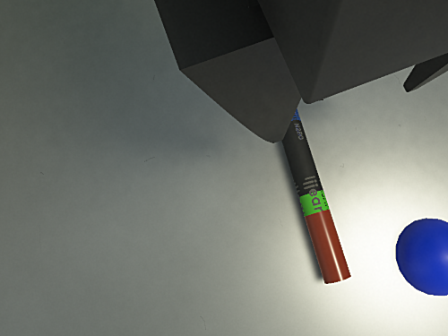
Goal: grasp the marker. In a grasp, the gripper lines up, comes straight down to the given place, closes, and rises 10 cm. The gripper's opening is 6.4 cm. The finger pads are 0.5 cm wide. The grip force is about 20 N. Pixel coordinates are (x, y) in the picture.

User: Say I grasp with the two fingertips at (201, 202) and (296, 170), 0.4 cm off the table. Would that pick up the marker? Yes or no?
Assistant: No
